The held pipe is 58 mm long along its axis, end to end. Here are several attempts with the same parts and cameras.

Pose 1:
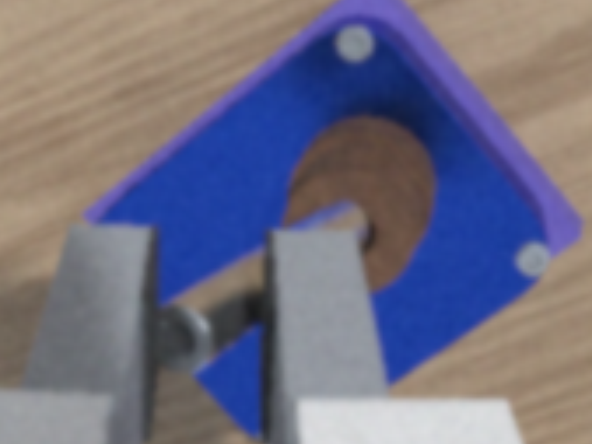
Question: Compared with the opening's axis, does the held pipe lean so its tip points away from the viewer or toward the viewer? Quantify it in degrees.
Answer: Away, 1.0 degrees
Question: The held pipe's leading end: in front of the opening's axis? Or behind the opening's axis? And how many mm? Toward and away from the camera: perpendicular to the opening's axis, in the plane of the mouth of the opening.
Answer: In front, 4.1 mm
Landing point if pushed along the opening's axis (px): (348, 212)
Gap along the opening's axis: 7.5 mm

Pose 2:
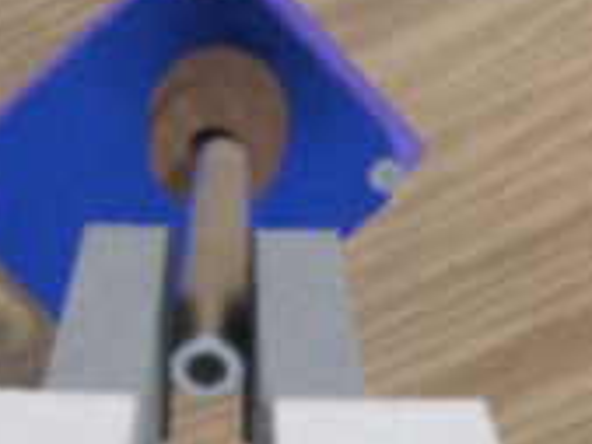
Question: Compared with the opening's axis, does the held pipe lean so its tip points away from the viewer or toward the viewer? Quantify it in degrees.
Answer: Toward, 8.6 degrees
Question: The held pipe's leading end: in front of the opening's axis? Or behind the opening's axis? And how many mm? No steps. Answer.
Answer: In front, 2.0 mm
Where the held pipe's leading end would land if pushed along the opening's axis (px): (224, 143)
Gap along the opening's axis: 13.5 mm

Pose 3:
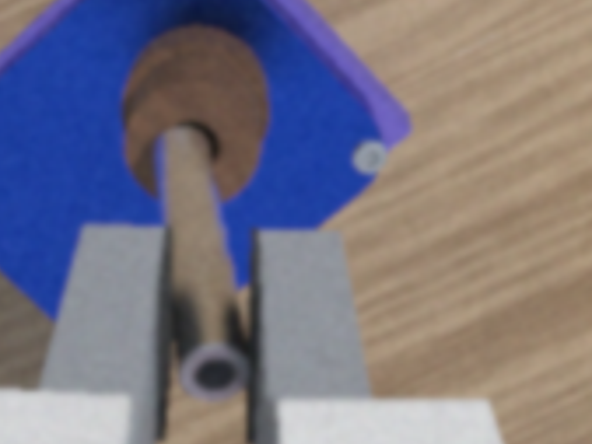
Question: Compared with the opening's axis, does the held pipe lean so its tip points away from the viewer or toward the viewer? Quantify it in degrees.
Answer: Toward, 5.8 degrees
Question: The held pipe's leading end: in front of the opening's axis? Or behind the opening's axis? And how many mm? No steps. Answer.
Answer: In front, 1.6 mm
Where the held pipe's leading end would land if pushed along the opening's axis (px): (183, 138)
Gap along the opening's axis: 6.1 mm

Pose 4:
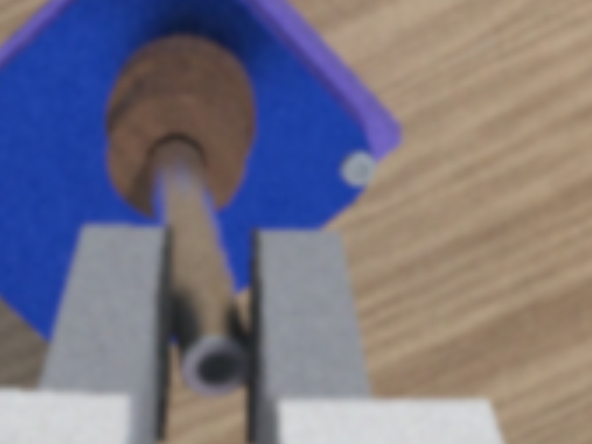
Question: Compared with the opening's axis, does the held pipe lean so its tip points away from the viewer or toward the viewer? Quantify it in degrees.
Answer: Toward, 2.0 degrees
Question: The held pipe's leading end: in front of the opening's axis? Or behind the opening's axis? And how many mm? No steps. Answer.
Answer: 0.0 mm
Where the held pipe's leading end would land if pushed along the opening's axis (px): (175, 161)
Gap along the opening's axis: 1.9 mm

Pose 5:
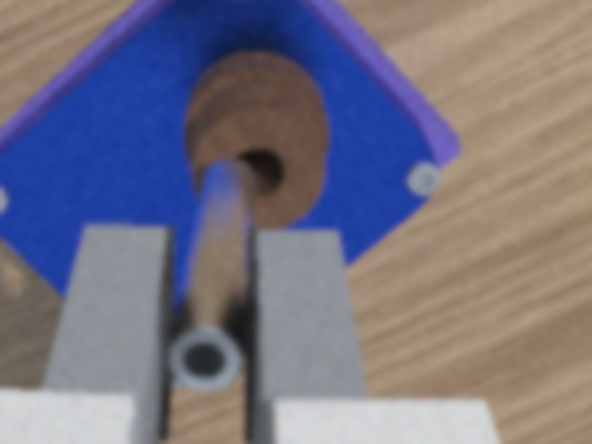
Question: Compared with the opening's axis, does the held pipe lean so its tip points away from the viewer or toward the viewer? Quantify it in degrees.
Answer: Away, 1.8 degrees
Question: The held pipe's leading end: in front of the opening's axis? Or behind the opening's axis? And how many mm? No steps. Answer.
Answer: In front, 1.4 mm
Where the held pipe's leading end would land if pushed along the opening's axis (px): (230, 166)
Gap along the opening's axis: 7.8 mm
